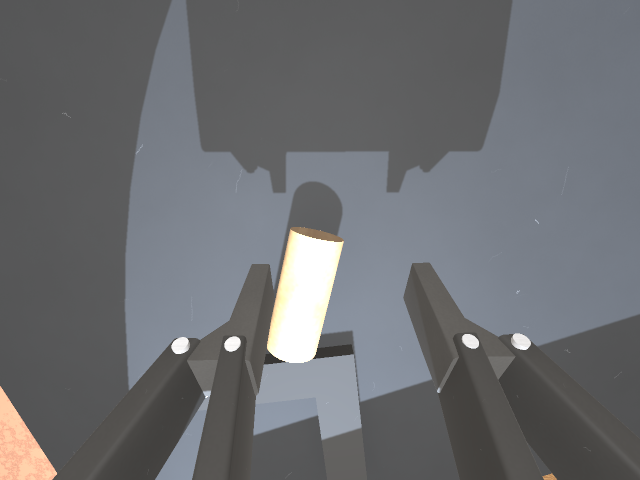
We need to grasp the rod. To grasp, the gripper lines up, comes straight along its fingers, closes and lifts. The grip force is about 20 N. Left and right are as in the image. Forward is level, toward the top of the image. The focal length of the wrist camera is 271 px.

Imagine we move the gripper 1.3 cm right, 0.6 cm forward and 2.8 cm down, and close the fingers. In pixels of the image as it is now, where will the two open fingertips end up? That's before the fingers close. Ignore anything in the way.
[304, 254] and [414, 253]

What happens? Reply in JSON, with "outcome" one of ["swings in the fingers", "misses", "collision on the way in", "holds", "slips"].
{"outcome": "collision on the way in"}
